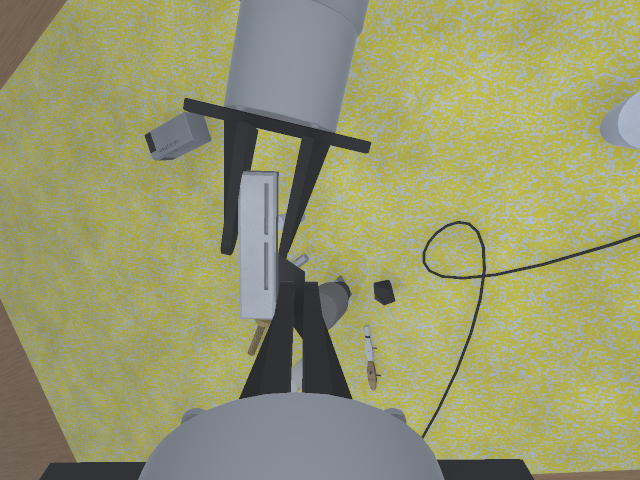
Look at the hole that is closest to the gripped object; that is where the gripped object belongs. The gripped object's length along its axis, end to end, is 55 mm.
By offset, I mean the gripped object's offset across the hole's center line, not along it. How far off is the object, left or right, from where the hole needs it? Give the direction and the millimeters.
6 mm right

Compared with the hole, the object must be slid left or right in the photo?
Left

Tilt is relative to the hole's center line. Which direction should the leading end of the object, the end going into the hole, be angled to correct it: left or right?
right

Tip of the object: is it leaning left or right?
Left.

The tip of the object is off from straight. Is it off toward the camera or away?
away

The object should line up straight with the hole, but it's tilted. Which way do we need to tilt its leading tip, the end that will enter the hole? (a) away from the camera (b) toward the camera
b

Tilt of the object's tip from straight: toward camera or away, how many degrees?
Away, 11°
